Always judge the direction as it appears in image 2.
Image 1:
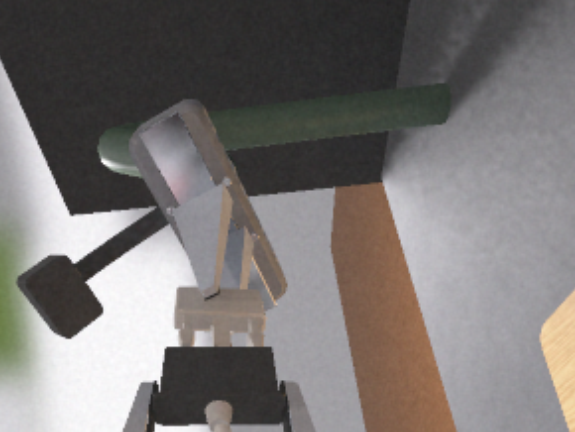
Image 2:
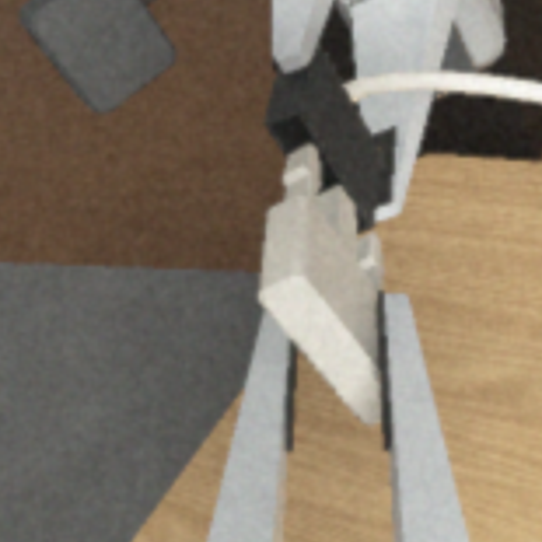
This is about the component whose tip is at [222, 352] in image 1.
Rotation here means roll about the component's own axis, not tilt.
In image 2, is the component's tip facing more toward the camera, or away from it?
Away
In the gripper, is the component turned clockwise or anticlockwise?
Anticlockwise
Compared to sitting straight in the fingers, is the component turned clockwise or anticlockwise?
Anticlockwise
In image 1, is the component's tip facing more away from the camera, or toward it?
Toward
